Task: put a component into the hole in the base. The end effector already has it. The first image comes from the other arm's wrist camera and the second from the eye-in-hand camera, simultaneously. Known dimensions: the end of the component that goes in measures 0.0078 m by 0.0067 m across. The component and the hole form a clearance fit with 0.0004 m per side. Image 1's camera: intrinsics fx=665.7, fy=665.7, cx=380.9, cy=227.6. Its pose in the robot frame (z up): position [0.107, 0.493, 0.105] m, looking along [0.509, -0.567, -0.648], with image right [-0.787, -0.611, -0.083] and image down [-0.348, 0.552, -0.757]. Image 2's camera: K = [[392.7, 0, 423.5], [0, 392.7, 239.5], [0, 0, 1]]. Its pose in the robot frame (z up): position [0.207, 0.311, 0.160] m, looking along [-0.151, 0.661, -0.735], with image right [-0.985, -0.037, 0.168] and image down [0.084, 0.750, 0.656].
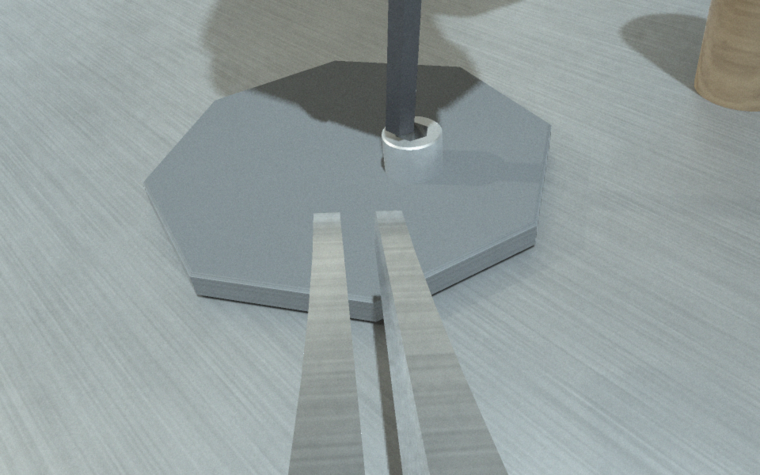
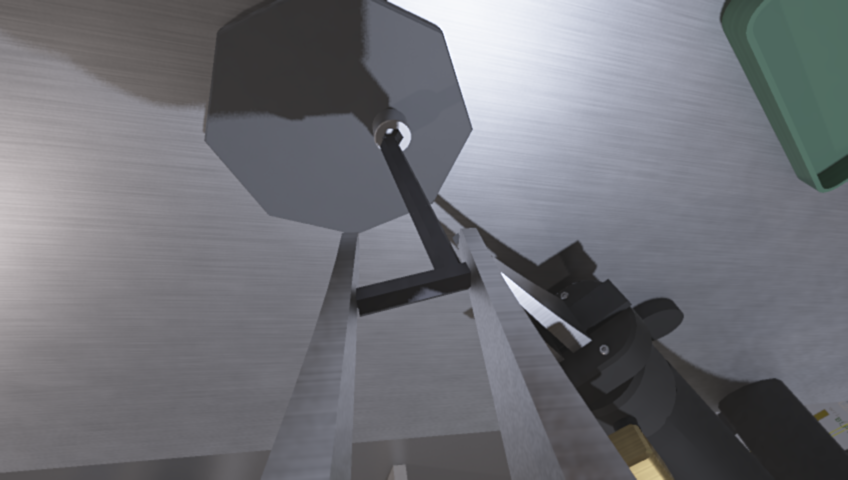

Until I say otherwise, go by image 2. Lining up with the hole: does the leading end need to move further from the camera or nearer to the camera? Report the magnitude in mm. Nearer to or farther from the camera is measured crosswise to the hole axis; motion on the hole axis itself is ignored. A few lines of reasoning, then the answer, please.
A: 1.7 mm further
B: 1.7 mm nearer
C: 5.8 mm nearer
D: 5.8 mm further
Image 2: leading end at (388, 144), hole at (393, 137)
Image 1: leading end at (400, 127), hole at (411, 131)
Let g be the gap along the axis, d the offset away from image 2's camera, and s the offset to the right in image 2
s ≈ -2.2 mm
In image 2 it looks 2.2 mm out along the axis: 0.46 g + 0.89 d + 0.01 s = 2.2
In image 1 it looks 1.1 mm out along the axis: 0.84 g - 0.48 d - 0.24 s = 1.1
Solving: g = 1.6 mm, d = 1.7 mm
So: B

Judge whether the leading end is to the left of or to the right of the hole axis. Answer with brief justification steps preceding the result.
Leading end at (388, 144), hole at (393, 137)
Gap along the axis ≈ 1.6 mm
Pushed straight in, it lands at (388, 142)
Its miss has a component of 5.6 px to the left
Scale that way ≈ 2.52 px/mm
Offset = 5.6 / 2.52 = 2.2 mm
So: left

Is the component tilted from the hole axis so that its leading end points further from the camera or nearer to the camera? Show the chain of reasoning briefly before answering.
Leading end at (388, 144)
50 mm back along its center line: (426, 223)
If it were straight, that would be at (405, 224)
The difference has a component of 4.5 px further from the camera
At about 2.52 px/mm, that's 4.5 / 2.52 = 1.8 mm
Its tail end leans asin(1.8 / 50) = 2° that way, so its leading end points nearer to the camera
So: nearer

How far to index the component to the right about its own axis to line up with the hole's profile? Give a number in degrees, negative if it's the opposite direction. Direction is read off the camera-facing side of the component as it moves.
3

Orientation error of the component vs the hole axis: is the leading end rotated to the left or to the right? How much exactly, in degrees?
left, 7°
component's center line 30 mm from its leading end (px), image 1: (404, 11)
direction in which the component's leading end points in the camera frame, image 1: [-0.01, 0.70, 0.72]
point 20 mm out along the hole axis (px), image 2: (399, 163)
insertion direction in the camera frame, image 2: [-0.17, -0.66, 0.74]
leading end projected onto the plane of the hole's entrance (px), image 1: (400, 133)

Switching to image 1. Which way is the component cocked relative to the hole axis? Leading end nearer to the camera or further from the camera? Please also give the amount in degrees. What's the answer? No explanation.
further, 5°

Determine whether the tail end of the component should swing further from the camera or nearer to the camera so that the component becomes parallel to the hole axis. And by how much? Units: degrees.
further, 5°
